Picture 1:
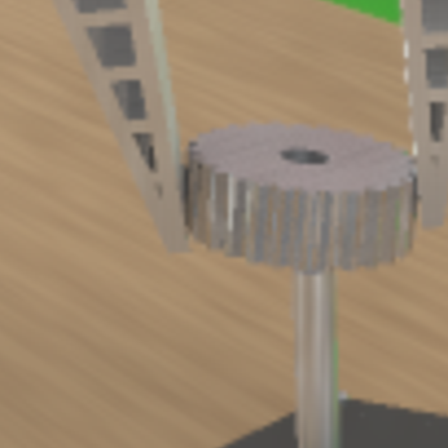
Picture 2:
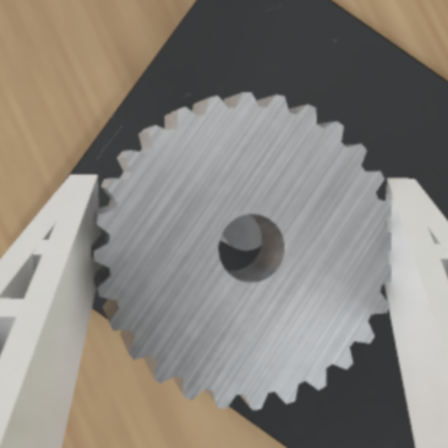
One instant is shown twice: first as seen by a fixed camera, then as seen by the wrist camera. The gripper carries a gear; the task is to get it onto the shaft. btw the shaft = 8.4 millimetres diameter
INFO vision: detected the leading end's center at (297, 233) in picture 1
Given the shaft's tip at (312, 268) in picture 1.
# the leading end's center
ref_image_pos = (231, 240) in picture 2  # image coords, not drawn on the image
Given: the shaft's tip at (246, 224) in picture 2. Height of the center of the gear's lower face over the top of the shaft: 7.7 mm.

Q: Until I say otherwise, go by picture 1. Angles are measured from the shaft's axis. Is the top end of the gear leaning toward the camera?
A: Yes
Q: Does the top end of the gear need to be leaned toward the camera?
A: No
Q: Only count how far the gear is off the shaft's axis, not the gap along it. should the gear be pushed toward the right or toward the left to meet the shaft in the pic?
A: toward the right
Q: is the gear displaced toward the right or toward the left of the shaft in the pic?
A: toward the left
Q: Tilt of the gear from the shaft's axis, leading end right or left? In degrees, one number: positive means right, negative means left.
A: -8
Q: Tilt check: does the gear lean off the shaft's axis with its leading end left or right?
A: Left
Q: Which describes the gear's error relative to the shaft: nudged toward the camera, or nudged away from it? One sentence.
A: It's nudged toward the camera.
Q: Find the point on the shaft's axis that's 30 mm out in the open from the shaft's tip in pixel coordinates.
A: (307, 115)
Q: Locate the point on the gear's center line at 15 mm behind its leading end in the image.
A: (304, 158)
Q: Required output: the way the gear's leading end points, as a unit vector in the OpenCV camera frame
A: [-0.08, 0.94, 0.34]
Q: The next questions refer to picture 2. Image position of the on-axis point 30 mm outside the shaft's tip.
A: (261, 226)
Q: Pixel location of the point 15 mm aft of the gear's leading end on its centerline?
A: (251, 248)
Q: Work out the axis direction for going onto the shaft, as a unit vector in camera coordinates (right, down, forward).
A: [-0.07, 0.16, 0.98]
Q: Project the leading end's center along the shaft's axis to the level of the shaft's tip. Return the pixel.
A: (229, 238)
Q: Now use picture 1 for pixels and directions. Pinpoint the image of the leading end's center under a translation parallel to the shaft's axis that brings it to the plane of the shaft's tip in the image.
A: (298, 272)
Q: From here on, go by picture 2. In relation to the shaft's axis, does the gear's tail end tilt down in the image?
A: Yes
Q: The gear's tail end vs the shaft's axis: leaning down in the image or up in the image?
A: Down
